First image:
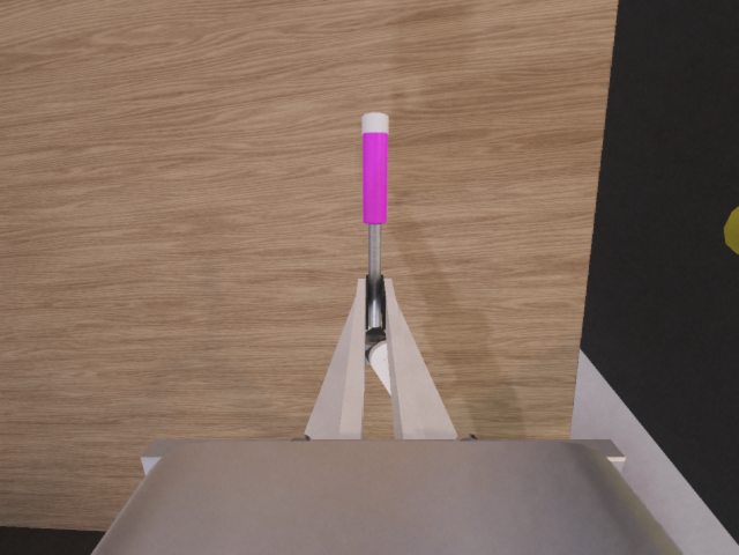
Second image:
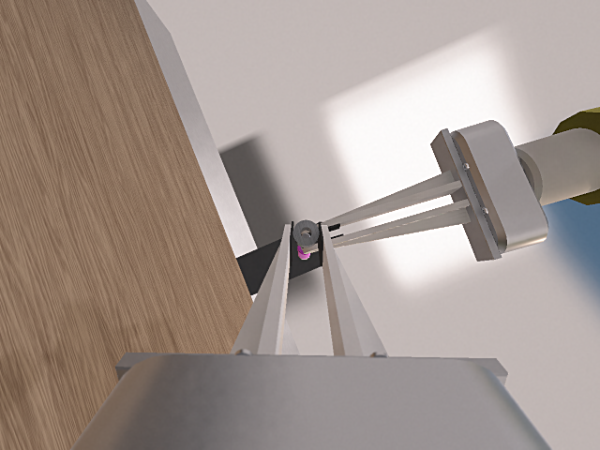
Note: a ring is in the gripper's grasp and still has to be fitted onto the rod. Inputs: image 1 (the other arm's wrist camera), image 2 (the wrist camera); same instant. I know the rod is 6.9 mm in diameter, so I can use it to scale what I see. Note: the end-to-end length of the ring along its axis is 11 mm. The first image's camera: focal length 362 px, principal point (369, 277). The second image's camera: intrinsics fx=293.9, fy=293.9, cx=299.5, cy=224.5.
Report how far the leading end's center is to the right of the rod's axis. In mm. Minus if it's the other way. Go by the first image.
0.0
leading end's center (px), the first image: (374, 339)
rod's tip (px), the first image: (374, 325)
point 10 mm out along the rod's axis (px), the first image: (374, 342)
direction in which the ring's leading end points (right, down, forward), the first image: [0.00, -0.97, -0.23]
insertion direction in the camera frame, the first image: [0.00, -0.97, -0.23]
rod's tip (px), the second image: (305, 237)
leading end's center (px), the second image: (305, 235)
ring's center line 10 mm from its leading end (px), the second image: (306, 233)
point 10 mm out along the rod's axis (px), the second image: (305, 235)
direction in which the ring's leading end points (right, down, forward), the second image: [0.00, 0.20, 0.98]
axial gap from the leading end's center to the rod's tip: 8.3 mm
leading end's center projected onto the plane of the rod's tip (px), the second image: (305, 237)
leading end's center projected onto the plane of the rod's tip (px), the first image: (374, 325)
